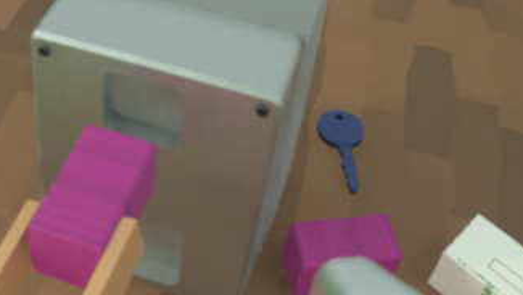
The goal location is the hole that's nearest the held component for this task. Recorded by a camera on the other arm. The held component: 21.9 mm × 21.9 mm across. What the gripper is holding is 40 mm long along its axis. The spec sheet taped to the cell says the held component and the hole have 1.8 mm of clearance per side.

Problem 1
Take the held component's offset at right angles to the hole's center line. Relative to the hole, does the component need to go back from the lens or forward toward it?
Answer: Forward toward the lens, 5.2 mm.
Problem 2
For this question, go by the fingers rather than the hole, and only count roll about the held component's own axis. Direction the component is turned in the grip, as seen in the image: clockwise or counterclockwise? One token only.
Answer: clockwise
